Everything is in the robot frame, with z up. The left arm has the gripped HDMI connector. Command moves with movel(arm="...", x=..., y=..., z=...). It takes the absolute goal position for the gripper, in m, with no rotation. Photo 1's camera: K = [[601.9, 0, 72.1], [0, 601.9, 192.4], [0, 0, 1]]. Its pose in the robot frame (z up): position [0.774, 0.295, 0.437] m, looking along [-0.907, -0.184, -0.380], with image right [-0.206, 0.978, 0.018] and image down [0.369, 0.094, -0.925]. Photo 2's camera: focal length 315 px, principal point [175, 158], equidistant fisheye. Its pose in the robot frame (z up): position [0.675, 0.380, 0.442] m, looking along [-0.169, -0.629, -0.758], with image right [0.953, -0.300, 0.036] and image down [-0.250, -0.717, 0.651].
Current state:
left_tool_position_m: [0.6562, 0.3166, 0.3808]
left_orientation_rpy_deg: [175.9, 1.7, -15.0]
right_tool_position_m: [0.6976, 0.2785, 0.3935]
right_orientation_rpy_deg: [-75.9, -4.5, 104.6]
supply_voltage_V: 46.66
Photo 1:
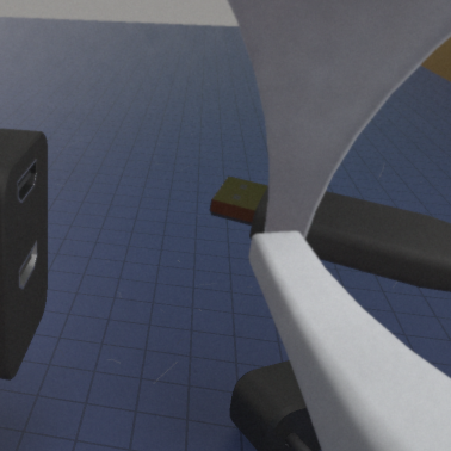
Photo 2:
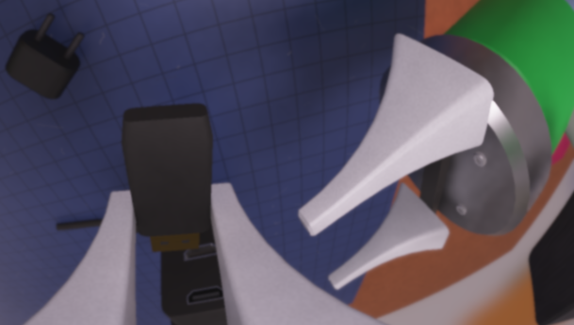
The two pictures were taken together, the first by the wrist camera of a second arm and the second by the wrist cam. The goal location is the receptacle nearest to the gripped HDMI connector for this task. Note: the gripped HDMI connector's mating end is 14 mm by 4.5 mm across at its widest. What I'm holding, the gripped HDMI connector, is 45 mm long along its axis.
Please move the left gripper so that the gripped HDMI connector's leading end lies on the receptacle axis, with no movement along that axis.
movel(arm="left", x=0.6559, y=0.3166, z=0.3799)

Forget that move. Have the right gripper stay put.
movel(arm="right", x=0.6976, y=0.2785, z=0.3935)
